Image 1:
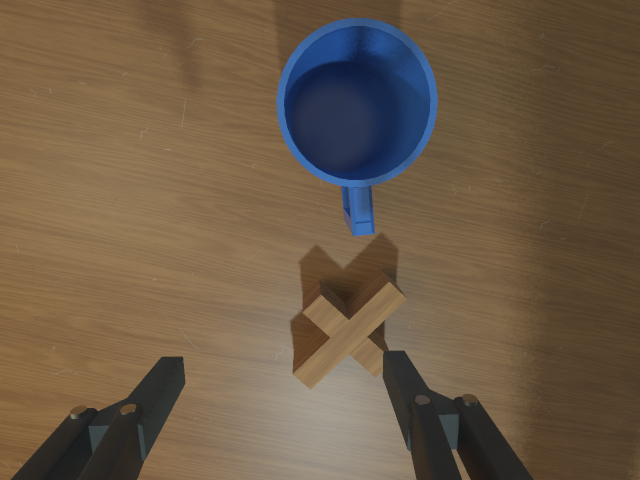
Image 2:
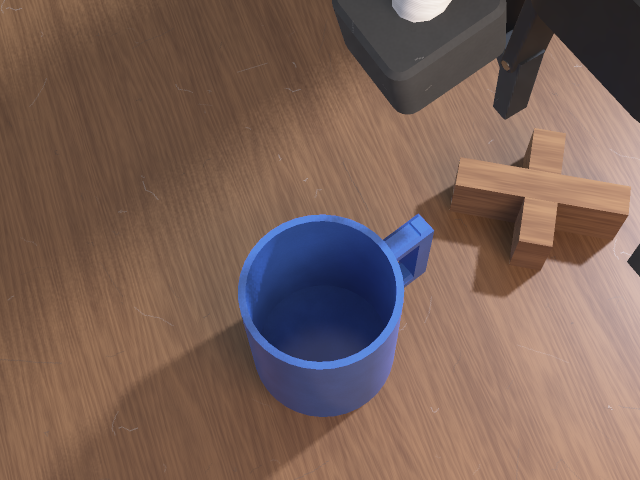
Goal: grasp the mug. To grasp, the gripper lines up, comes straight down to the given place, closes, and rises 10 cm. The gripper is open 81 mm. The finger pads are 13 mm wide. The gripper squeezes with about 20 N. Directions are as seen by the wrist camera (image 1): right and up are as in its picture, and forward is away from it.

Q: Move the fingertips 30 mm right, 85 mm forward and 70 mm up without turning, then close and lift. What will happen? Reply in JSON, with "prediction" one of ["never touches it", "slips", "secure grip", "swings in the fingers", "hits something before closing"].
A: {"prediction": "secure grip"}

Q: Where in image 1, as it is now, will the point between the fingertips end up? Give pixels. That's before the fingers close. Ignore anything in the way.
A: [344, 212]

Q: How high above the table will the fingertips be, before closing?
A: 39 mm
